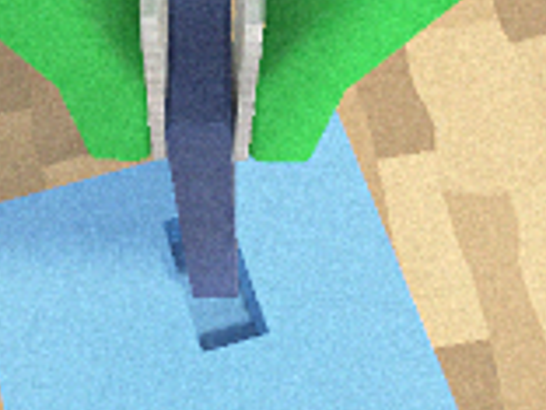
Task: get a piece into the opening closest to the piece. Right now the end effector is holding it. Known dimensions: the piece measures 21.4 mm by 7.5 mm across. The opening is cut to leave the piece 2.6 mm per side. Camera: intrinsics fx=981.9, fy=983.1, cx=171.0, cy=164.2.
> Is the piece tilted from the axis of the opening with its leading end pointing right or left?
right
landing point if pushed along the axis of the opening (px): [213, 270]
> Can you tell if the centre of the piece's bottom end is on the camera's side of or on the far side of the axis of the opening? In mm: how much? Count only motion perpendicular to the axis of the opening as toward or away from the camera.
far side, 1.0 mm
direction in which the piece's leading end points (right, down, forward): [0.07, 0.44, 0.90]
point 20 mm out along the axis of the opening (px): [216, 239]
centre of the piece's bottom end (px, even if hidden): [215, 239]
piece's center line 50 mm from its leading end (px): [202, 93]
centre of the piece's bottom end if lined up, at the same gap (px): [216, 244]
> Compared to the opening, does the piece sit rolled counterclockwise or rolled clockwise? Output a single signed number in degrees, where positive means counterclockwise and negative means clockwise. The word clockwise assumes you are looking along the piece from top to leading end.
-18
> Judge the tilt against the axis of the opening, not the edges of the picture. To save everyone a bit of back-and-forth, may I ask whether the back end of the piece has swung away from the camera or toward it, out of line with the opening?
Away
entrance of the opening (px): [214, 275]
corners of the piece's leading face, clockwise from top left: [198, 186], [232, 186], [232, 294], [197, 294]
